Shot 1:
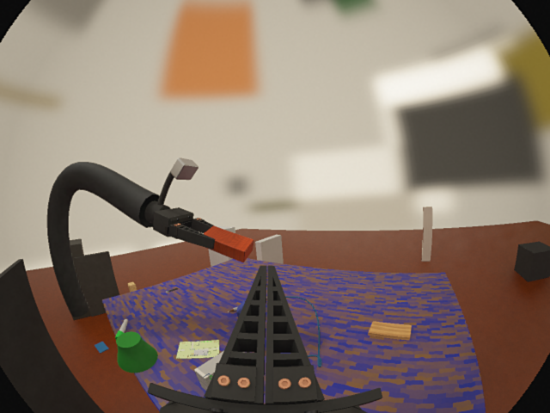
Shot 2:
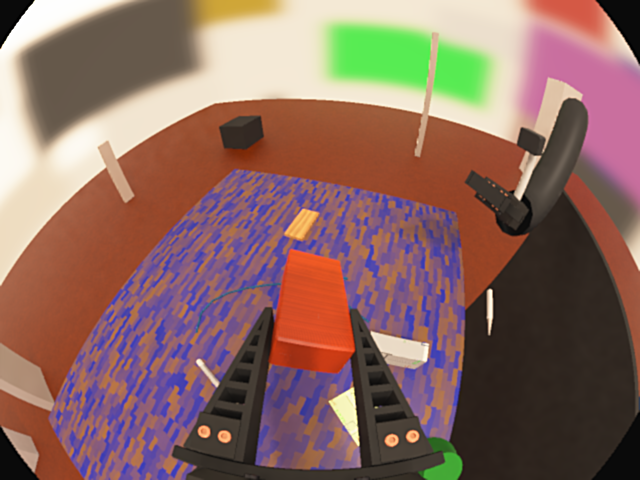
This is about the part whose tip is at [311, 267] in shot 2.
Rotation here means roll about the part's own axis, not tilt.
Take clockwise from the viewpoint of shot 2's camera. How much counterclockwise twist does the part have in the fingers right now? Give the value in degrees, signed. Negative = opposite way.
-15
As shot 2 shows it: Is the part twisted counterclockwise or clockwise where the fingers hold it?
Clockwise
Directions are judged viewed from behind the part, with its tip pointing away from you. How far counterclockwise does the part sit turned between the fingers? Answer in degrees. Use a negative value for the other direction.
-15
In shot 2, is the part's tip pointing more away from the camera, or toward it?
Away
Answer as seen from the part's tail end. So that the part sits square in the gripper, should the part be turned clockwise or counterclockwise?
Counterclockwise
